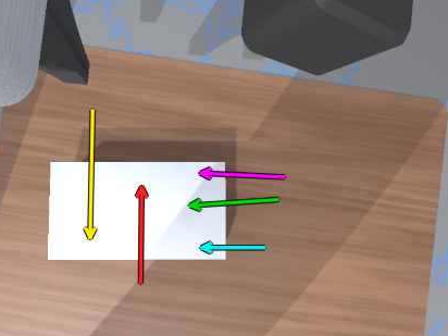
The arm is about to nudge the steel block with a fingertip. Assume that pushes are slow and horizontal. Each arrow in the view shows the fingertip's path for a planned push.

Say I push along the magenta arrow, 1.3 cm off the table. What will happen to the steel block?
It slides, and turns counterclockwise by about 10° (seen from above).
